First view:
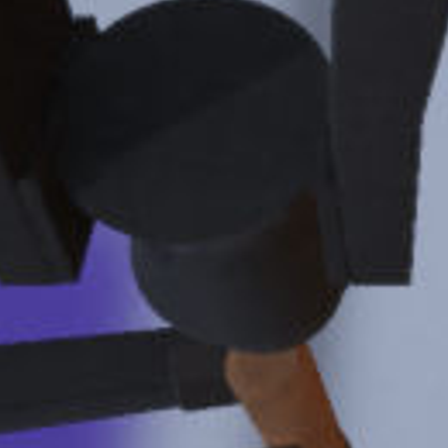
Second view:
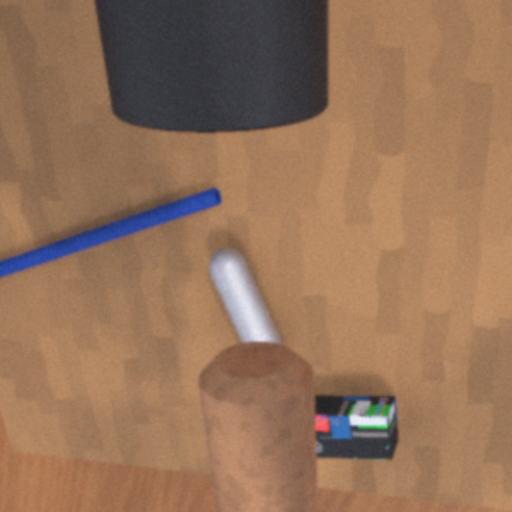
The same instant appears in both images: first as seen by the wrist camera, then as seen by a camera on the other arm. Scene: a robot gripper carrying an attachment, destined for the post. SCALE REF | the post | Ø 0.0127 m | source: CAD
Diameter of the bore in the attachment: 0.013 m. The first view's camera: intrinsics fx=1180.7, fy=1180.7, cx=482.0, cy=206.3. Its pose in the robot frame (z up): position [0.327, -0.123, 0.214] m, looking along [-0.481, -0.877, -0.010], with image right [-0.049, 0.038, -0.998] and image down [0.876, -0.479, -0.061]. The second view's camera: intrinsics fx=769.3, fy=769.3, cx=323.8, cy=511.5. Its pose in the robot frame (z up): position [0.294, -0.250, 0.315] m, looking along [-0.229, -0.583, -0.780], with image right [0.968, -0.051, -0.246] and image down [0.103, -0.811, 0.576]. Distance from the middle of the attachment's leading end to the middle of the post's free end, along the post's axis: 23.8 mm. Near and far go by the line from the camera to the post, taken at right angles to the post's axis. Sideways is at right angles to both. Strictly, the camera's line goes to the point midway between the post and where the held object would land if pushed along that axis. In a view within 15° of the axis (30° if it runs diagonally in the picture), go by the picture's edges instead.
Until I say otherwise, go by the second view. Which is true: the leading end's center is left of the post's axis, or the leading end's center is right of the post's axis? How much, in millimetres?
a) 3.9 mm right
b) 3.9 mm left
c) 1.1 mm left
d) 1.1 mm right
c
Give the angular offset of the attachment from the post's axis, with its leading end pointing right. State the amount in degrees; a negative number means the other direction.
-1
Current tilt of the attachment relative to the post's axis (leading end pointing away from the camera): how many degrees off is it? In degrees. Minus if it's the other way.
0
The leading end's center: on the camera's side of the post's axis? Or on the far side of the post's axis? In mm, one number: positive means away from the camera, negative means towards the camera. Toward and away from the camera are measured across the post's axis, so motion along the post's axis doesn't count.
+4.3
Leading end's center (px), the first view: (267, 280)
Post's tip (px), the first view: (266, 359)
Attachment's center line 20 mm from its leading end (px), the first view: (238, 213)
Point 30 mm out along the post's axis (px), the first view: (227, 278)
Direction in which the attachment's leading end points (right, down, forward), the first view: [0.00, 0.43, 0.90]
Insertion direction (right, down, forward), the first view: [0.00, 0.45, 0.90]
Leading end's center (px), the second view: (221, 108)
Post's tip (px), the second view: (254, 358)
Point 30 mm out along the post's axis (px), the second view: (227, 36)
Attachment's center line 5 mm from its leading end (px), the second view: (216, 46)
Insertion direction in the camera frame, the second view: [0.02, 0.79, 0.62]
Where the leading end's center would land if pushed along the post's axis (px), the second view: (243, 342)
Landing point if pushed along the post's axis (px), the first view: (293, 343)
